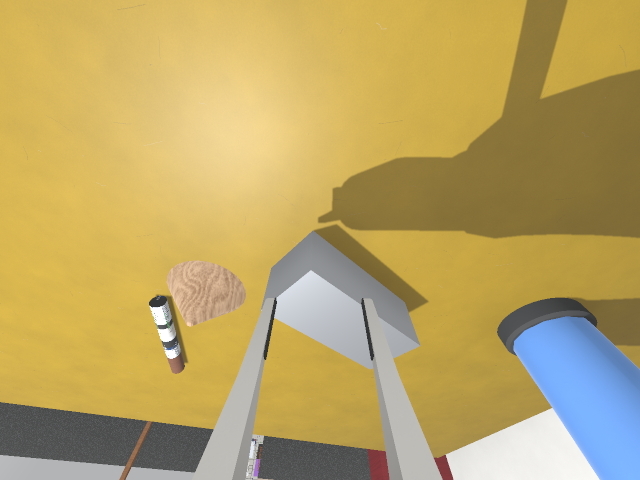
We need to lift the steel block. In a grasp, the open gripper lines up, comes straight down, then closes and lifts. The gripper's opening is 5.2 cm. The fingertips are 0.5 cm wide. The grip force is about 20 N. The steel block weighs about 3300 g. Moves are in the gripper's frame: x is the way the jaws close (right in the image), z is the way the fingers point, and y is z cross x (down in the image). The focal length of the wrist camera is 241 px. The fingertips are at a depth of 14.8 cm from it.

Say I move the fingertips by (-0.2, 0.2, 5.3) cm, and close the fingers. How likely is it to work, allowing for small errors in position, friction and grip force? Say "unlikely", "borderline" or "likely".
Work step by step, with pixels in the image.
Open fingertips: (283, 249) and (349, 250)
Their height above the table: 2.5 cm
Way in: clear.
The fingers overlap it by 2.6 cm from their tips.
They meet a corner or a slope.
That's too steep for friction to hold.
Answer: unlikely
